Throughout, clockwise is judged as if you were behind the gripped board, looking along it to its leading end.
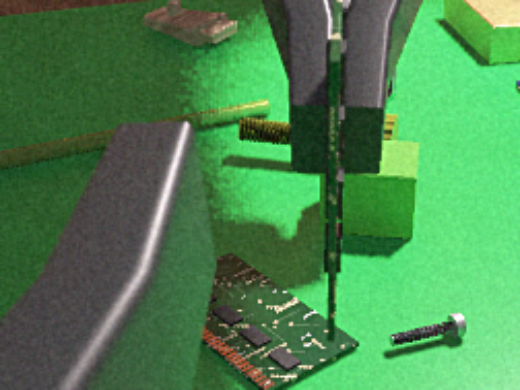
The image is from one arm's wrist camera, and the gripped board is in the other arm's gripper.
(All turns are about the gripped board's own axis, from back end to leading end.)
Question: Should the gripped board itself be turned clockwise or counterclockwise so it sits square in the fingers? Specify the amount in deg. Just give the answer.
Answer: 0°
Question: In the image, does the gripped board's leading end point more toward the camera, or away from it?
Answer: toward
